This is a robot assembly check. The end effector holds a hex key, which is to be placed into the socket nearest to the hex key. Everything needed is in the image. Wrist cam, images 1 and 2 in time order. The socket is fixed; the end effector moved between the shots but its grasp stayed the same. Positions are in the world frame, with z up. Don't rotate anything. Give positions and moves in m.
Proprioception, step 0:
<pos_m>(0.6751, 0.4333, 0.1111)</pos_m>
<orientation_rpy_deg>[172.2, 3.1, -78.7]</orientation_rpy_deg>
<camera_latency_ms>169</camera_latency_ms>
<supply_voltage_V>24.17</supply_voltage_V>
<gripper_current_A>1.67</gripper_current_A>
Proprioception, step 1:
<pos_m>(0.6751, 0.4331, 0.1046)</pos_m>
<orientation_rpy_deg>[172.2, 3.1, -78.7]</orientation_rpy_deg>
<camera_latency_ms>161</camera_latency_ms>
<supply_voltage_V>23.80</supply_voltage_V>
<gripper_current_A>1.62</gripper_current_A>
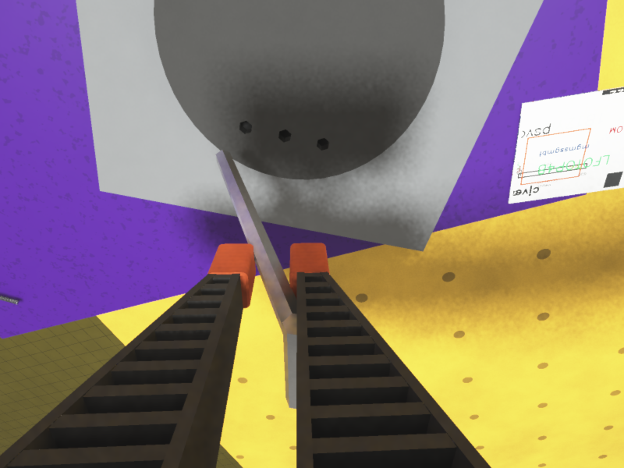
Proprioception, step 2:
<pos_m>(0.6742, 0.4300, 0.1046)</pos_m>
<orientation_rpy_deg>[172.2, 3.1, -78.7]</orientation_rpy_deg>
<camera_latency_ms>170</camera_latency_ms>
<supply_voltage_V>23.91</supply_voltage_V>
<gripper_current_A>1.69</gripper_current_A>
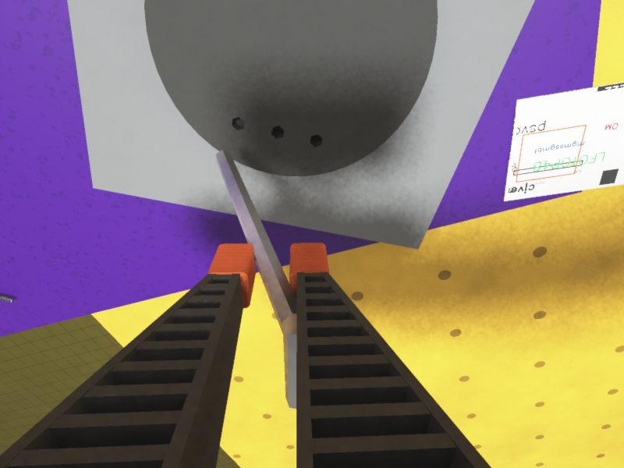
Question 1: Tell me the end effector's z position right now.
0.1046 m

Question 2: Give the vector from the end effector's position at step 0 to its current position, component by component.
(-0.0009, -0.0033, -0.0065)
